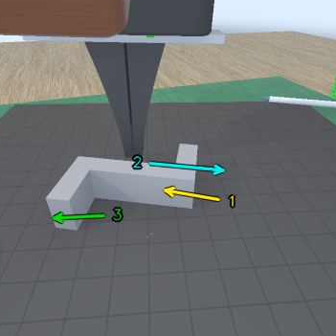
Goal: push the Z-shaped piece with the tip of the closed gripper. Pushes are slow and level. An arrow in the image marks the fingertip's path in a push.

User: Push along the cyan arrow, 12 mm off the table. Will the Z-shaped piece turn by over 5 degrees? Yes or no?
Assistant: Yes

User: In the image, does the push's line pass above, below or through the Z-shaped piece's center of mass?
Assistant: Above it

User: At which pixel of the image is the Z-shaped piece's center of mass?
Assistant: (134, 182)

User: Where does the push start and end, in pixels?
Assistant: From (150, 163) to (222, 170)
